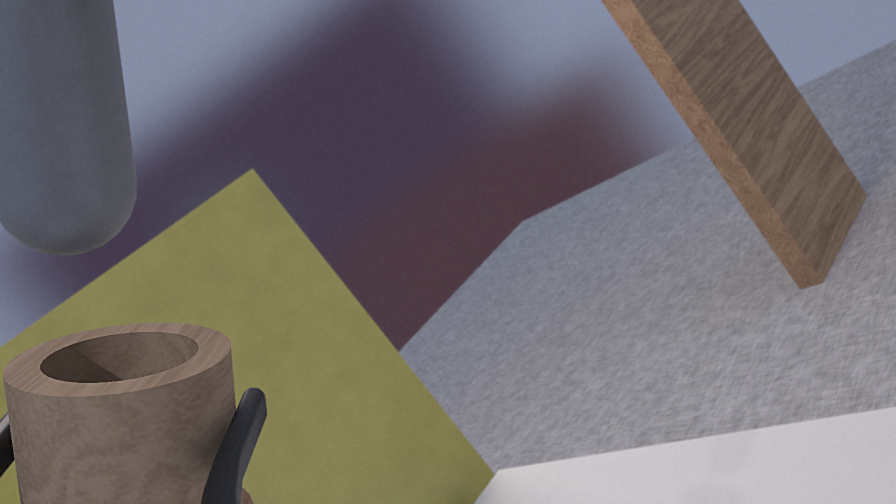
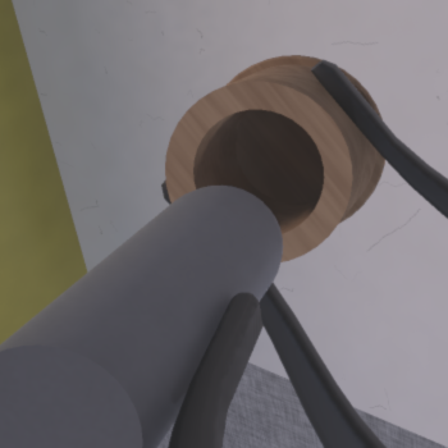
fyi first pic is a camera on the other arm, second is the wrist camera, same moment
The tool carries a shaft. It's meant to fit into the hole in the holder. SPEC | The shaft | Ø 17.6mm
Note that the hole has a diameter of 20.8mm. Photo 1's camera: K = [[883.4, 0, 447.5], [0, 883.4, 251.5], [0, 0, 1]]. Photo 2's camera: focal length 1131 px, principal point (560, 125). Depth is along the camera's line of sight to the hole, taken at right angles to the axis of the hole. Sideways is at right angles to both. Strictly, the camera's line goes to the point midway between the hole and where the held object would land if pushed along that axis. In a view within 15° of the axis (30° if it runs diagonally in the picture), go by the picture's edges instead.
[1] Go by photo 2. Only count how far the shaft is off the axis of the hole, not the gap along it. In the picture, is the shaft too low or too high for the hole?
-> It's too low in the picture.

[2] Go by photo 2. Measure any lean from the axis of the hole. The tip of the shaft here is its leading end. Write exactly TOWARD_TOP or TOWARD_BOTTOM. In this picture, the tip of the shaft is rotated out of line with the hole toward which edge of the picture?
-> TOWARD_TOP

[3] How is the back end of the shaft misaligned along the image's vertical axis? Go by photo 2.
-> Tilted down

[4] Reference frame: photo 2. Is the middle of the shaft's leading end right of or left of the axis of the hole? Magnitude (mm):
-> 0 mm

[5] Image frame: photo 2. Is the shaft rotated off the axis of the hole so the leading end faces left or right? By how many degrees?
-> 1° left

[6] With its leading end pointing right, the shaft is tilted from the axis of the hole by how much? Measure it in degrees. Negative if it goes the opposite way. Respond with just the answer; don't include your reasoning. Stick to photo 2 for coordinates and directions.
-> -1

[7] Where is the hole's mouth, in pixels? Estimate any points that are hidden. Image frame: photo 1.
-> (121, 355)

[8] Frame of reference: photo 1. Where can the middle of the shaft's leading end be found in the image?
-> (74, 251)

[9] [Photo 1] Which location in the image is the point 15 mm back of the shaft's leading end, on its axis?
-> (56, 136)

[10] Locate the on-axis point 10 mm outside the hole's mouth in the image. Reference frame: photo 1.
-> (114, 286)

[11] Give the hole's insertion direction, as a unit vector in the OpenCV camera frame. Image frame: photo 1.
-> [0.02, 0.97, 0.23]

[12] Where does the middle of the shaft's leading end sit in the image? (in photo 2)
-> (234, 231)

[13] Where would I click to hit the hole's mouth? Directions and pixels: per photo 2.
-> (258, 173)

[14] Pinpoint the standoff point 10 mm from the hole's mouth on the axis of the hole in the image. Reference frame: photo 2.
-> (241, 187)

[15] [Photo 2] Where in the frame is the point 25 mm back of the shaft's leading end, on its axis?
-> (181, 288)

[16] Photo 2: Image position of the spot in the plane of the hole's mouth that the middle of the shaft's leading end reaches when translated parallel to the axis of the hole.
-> (261, 206)

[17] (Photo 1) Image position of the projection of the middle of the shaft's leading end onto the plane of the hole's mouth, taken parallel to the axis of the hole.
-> (87, 366)

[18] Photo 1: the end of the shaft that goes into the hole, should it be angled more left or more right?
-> left

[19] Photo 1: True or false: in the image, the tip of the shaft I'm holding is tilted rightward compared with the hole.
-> True
